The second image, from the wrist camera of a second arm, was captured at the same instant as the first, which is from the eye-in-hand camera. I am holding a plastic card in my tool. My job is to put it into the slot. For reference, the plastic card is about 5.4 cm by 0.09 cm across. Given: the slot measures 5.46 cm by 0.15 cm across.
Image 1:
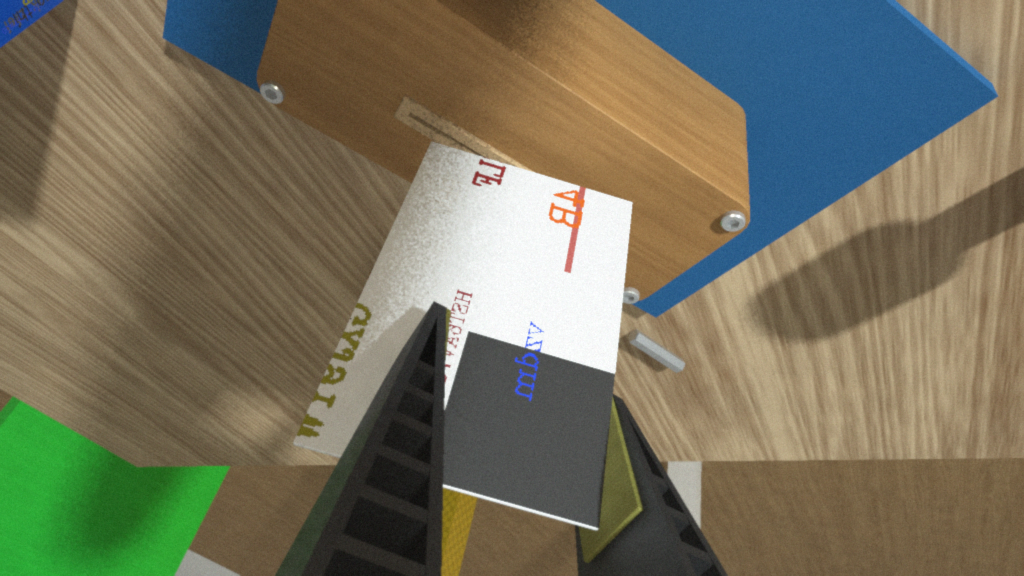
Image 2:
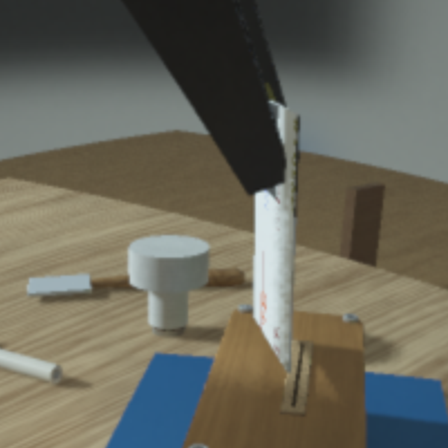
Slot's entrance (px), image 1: [497, 166]
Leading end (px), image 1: [532, 172]
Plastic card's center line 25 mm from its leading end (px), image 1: [514, 239]
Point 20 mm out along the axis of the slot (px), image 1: [480, 216]
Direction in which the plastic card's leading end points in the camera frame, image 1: [0.19, -0.74, 0.65]
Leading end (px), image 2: [270, 343]
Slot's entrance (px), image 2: [298, 372]
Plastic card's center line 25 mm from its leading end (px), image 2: [272, 277]
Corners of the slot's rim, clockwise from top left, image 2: [300, 343], [304, 344], [295, 406], [291, 405]
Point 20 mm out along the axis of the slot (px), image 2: [302, 320]
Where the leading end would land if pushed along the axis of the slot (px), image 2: [269, 362]
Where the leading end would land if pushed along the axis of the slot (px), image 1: [537, 153]

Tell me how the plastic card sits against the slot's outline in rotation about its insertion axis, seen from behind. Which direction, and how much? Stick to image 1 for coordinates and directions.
Counterclockwise, 18 degrees

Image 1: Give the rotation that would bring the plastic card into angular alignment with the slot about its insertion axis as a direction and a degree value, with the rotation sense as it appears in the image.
clockwise 18 deg

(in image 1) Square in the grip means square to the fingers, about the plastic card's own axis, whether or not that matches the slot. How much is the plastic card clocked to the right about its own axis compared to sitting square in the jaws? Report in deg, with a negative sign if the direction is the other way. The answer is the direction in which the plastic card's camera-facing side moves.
-18

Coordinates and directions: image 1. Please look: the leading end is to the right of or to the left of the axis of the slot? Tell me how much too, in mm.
9.3 mm right

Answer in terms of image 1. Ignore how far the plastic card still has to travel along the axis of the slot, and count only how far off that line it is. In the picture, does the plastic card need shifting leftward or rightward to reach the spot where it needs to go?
It needs shifting leftward.

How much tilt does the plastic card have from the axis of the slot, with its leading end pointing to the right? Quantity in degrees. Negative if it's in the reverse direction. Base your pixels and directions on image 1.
0

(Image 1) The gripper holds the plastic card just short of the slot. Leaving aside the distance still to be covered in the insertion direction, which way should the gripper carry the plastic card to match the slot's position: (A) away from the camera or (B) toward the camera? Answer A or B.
A

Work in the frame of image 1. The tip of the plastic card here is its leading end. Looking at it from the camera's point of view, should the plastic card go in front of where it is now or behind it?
behind

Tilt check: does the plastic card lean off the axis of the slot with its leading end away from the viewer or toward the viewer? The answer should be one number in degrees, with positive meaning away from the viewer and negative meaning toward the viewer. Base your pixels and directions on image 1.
2
